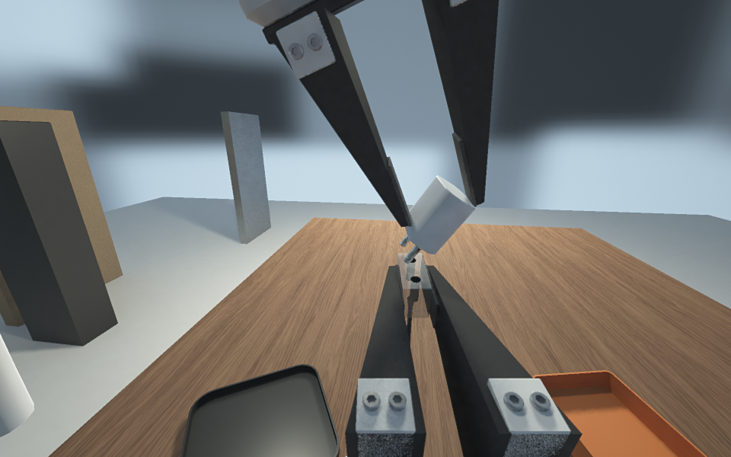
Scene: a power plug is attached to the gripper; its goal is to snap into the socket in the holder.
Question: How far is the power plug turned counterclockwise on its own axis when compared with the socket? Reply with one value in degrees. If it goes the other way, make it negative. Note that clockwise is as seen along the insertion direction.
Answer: +1

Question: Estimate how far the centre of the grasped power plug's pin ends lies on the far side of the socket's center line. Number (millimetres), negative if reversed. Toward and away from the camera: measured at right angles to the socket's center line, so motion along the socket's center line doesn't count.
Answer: +12.0

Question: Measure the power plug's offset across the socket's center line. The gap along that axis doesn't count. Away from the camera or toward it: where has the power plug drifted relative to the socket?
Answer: Away from it

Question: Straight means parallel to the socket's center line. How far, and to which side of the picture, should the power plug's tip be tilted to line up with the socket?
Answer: 32° to the right

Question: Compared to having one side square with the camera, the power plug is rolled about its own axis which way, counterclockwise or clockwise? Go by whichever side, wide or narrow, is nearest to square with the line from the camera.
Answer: Counterclockwise

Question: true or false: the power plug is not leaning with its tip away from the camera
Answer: true

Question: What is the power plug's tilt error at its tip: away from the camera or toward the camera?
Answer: The tip is off by 8° toward the camera.

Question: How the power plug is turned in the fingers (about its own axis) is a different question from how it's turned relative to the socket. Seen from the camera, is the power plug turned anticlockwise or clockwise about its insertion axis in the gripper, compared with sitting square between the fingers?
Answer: Anticlockwise
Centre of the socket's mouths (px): x=413, y=269
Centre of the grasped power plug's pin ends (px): x=404, y=253
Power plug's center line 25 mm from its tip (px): x=428, y=224
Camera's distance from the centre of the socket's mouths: 17.6 cm
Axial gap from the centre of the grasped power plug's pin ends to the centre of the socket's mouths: 2.9 mm
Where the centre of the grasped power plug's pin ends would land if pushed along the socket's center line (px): x=403, y=256
